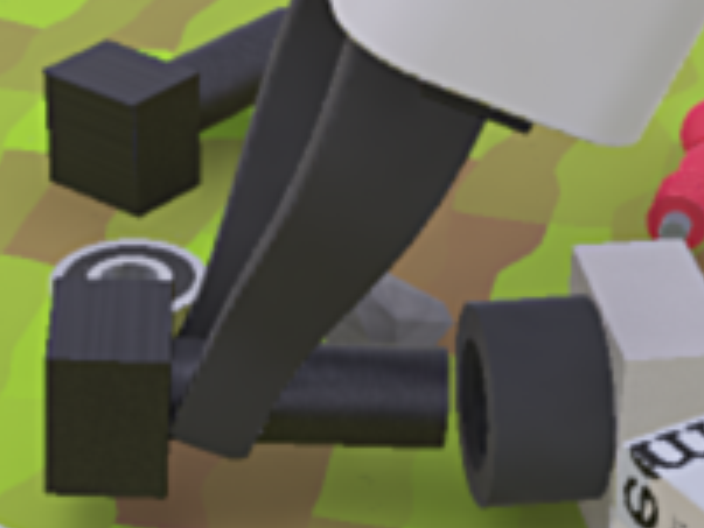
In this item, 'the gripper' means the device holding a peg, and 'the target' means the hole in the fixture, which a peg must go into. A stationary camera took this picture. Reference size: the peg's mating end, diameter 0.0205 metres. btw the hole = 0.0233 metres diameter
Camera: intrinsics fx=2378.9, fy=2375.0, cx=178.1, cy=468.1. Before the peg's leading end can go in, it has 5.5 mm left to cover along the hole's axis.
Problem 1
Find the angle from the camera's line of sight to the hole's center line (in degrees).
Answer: 79 degrees
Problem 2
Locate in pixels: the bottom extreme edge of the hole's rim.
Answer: [477, 463]
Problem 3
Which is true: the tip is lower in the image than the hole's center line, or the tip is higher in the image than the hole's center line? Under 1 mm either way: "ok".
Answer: higher
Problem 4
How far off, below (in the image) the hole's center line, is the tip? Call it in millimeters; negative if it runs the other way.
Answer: -2
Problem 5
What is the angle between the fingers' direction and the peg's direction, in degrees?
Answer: 111 degrees
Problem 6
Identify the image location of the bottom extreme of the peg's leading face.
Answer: [441, 450]
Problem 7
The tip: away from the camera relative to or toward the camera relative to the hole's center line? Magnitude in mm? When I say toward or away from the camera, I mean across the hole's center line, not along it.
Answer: Hard to tell from this view: somewhere between 2 mm toward and 14 mm away. A closer look or another angle would help.
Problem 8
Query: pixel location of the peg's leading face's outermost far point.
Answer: [437, 399]
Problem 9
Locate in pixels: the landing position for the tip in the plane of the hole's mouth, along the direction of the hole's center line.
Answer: [471, 396]
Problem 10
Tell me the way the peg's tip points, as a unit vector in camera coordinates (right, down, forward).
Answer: [1.00, 0.04, 0.01]
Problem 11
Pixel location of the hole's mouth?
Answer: [473, 405]
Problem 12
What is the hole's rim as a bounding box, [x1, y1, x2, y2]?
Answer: [462, 346, 485, 463]
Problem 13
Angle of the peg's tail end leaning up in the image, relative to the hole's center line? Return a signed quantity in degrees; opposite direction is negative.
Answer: 6
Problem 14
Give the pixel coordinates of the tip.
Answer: [443, 398]
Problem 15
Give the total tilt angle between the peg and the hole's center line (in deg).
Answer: 7 degrees
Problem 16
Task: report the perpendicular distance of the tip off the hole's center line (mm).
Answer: 3 mm
